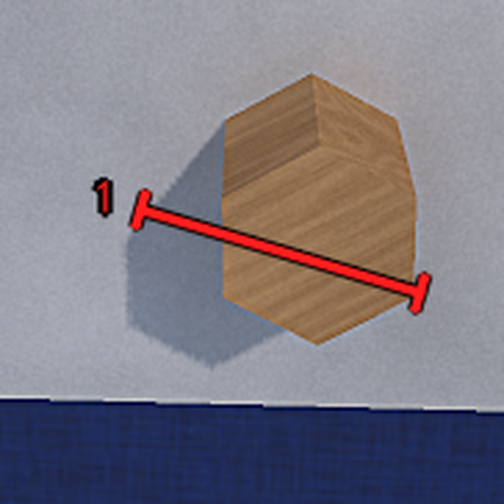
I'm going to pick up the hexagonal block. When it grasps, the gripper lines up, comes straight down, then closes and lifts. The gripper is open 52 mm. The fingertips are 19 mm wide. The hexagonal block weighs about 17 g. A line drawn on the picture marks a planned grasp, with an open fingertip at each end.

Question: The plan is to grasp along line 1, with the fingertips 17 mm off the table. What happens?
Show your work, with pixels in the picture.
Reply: Open fingertips: [140, 209] and [419, 292]
Way in: clear.
The fingers overlap it by 15 mm from their tips.
Width at the pads: 34 mm
Once gripped, the pads press on it about 10° from head-on.
Weight: about 17 g
Center of mass: [314, 203], 10 mm horizontally from the middle of where it's gripped
The pads can hold that.
Answer: It's held firmly, and lifts cleanly.
